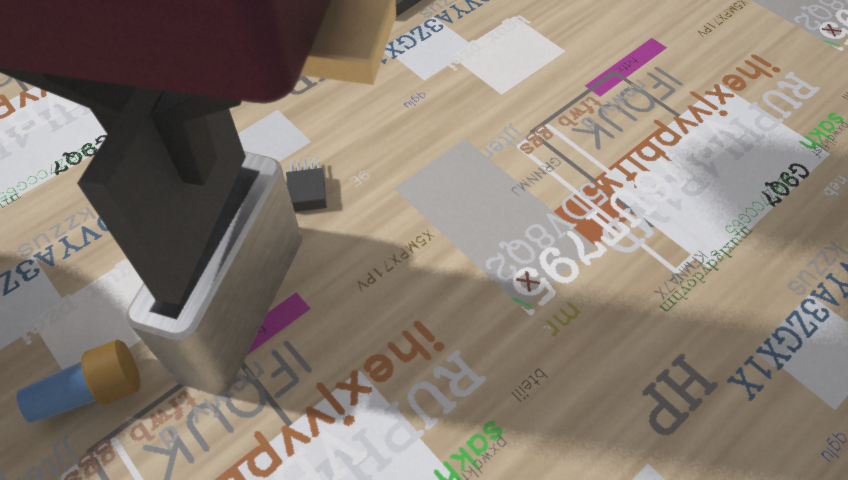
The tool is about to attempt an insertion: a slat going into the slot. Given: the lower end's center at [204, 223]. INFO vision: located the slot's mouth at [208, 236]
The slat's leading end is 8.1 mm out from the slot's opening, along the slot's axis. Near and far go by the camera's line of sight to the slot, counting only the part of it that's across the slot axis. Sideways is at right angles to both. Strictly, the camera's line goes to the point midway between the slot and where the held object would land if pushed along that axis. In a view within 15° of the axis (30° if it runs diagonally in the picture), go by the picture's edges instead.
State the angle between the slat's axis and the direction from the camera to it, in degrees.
41

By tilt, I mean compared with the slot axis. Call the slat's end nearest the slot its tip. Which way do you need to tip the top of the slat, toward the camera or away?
toward

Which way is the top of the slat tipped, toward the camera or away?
away

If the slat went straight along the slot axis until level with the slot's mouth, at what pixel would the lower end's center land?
[211, 239]

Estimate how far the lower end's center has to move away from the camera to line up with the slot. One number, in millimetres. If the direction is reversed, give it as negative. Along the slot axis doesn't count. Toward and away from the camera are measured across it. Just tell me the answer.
1.5

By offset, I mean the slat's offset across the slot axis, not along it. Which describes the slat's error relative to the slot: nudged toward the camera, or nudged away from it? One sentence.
It's nudged toward the camera.

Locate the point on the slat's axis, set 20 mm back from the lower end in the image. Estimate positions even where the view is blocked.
[182, 178]

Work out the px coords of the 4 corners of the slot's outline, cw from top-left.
[235, 165], [259, 171], [176, 318], [149, 310]

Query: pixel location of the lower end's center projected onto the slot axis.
[200, 220]

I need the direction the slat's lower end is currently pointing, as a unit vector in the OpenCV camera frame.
[0.03, 0.58, 0.82]

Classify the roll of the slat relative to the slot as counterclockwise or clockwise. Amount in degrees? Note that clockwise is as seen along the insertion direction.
6° counterclockwise
